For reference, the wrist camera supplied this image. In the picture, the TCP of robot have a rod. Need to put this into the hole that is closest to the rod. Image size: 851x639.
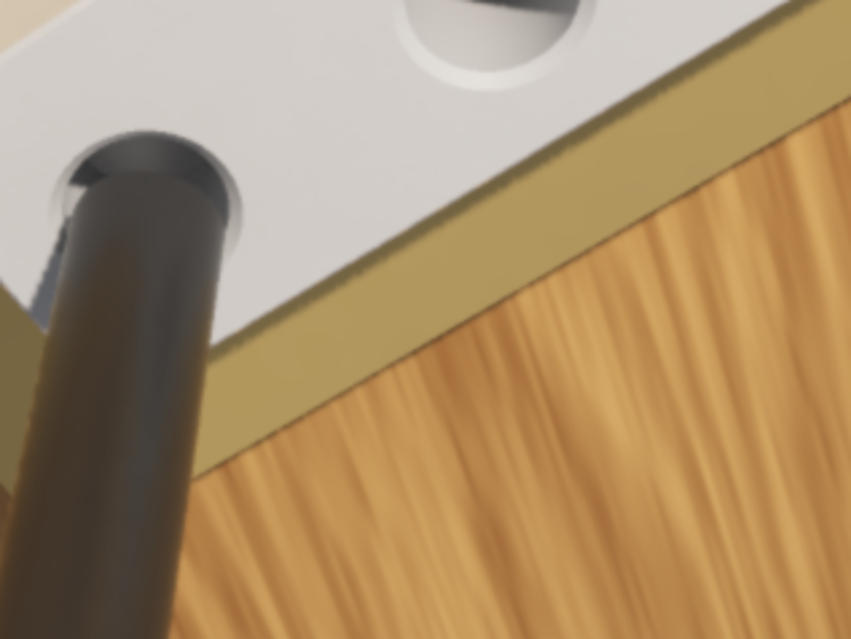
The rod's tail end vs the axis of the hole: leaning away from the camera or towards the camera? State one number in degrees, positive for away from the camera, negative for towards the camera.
10
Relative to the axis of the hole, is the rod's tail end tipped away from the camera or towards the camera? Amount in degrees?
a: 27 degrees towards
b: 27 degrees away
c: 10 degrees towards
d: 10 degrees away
d
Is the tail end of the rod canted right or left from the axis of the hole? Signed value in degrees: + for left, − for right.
7
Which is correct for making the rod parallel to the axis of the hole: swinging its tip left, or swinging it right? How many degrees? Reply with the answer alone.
left, 7 degrees
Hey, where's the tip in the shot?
(147, 231)
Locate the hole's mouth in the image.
(145, 216)
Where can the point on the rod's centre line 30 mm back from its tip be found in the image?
(99, 506)
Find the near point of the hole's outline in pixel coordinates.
(145, 142)
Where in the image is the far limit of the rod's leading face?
(149, 289)
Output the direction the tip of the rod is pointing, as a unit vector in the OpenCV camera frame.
[0.13, -0.65, 0.75]
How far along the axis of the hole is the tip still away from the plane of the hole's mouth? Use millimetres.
2.9 mm
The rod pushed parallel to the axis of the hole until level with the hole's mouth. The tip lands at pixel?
(147, 213)
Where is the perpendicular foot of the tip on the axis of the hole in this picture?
(145, 234)
